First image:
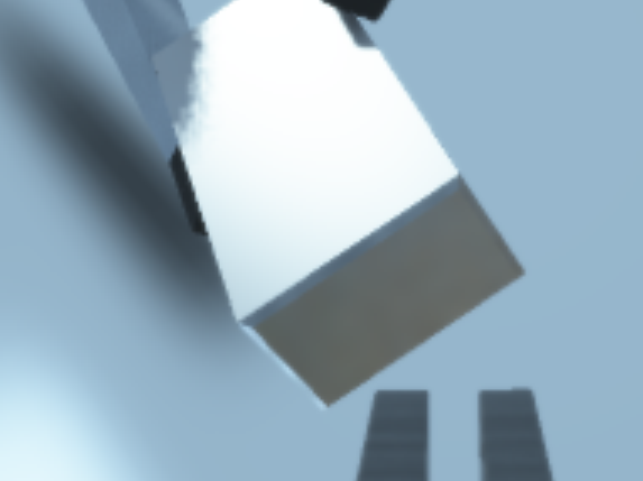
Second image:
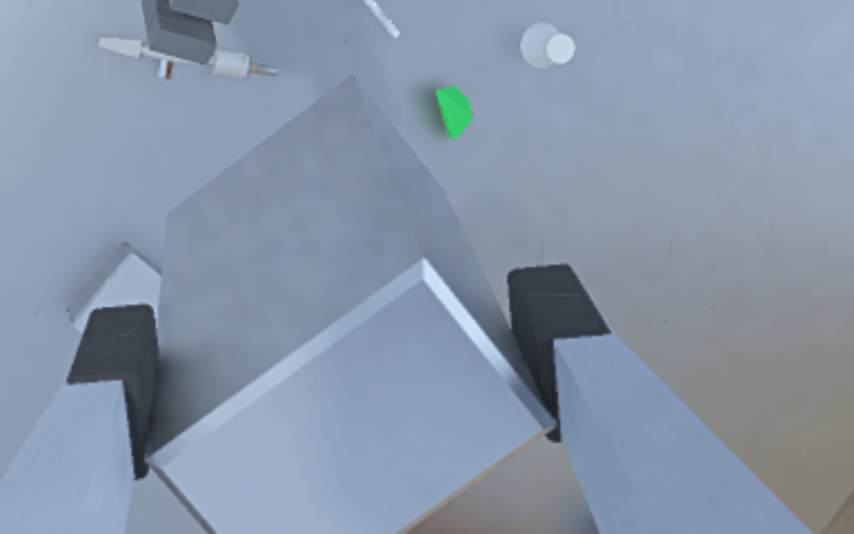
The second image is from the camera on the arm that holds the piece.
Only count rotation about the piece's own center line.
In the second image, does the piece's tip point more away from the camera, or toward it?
Away
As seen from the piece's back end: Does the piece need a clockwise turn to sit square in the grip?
Yes
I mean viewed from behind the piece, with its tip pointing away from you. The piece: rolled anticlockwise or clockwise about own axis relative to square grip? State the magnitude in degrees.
32° anticlockwise
